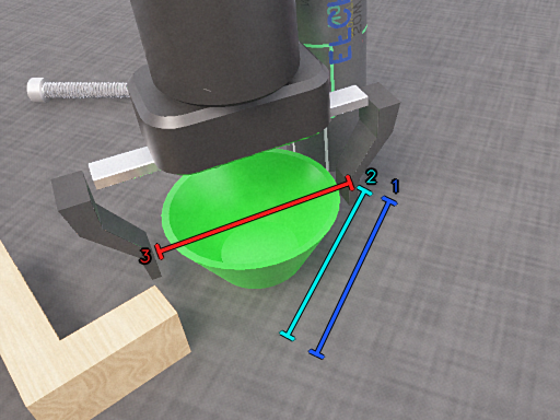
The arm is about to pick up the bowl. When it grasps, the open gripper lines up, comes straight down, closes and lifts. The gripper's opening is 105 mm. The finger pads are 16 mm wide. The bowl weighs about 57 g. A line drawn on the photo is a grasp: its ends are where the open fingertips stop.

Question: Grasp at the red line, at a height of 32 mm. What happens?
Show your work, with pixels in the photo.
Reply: Open fingertips: (159, 251) and (349, 182)
Way in: clear.
The fingers overlap it by 8 mm from their tips.
Width at the pads: 89 mm
Once gripped, the pads press on it head-on.
Weight: about 57 g
Center of mass: (256, 230), 4 mm horizontally from the middle of where it's gripped
The pads can hold that.
Answer: It's held firmly, and lifts cleanly.
